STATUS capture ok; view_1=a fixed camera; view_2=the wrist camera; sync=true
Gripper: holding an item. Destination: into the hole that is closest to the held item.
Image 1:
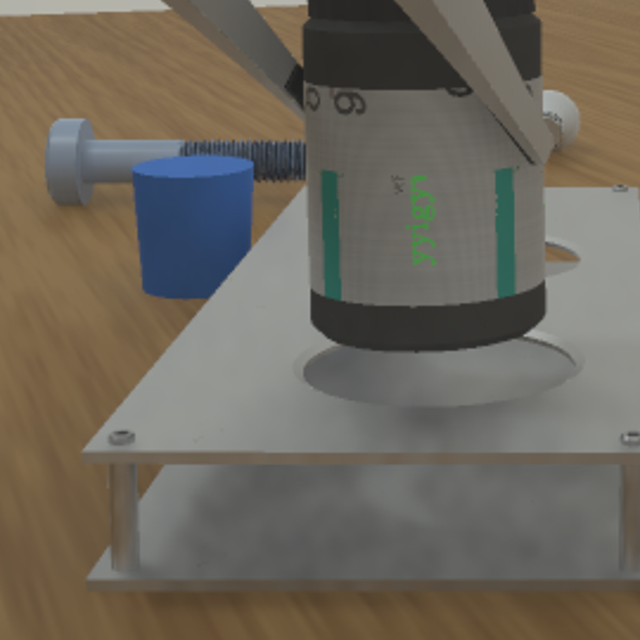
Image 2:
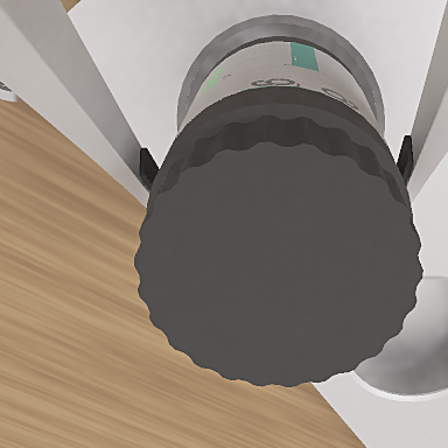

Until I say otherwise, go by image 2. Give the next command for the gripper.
It's lined up and straight, so guide it straight in.
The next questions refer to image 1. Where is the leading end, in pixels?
[429, 324]
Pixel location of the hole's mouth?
[439, 360]
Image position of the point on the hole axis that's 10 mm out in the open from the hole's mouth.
[439, 312]
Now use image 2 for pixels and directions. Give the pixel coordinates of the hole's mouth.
[280, 132]
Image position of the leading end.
[281, 131]
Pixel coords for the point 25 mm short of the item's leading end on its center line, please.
[280, 166]
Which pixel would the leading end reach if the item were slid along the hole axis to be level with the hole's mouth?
[282, 122]
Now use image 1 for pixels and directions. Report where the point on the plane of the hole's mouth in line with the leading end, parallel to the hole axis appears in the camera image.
[430, 363]
